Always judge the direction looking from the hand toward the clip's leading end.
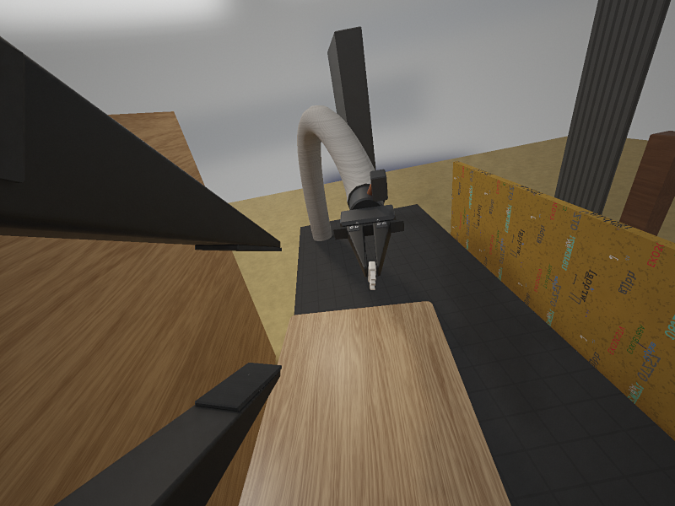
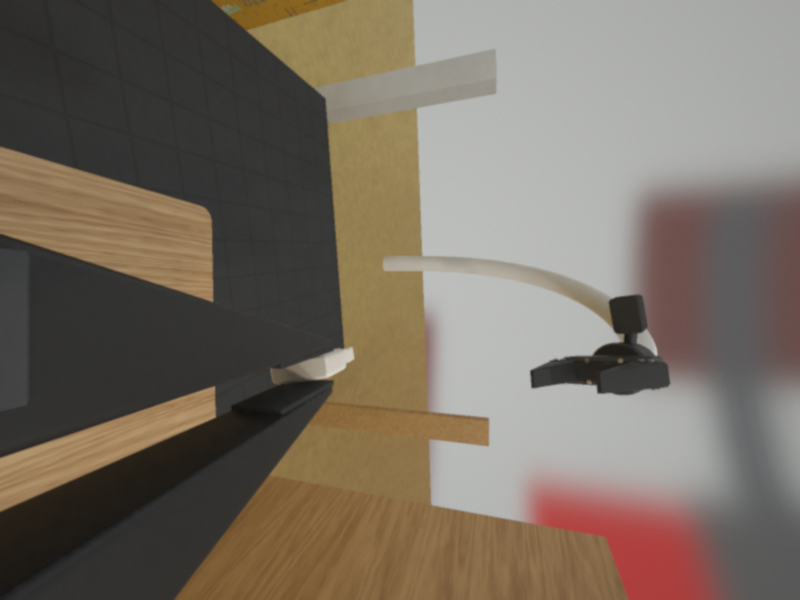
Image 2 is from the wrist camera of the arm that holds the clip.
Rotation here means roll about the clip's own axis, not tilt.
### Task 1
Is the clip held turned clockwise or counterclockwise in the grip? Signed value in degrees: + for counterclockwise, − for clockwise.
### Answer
9.6
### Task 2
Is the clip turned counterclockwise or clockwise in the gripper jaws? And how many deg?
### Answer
Counterclockwise, 9.6°
